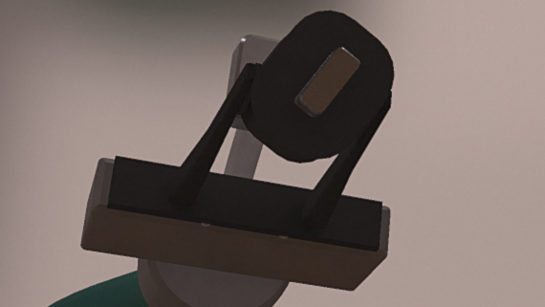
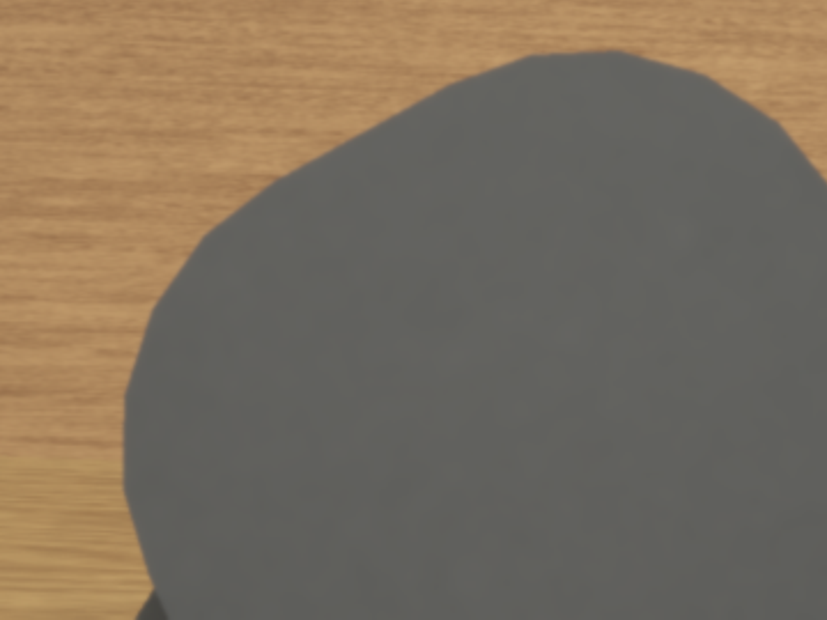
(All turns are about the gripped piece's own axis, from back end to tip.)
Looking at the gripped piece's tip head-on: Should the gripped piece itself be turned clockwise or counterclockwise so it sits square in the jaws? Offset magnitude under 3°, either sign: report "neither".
Counterclockwise

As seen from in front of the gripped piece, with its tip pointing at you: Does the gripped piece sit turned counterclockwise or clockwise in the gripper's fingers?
Clockwise
